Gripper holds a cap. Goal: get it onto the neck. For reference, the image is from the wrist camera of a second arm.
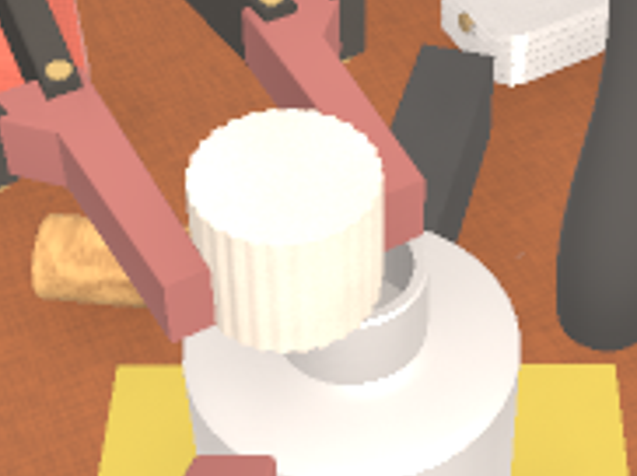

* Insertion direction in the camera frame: [-0.03, 0.73, 0.68]
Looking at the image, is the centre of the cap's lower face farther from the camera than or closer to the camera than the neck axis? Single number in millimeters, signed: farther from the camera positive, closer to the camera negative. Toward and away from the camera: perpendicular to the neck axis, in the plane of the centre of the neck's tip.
-4.1
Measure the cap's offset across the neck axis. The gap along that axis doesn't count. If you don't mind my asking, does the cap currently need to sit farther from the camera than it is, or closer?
farther
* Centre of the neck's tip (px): (349, 264)
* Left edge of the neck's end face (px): (273, 269)
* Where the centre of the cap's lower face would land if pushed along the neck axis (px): (290, 285)
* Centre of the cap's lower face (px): (289, 280)
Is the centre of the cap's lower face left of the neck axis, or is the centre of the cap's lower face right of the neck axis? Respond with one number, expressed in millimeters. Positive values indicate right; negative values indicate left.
-10.8
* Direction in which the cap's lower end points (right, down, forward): [-0.05, 0.74, 0.67]
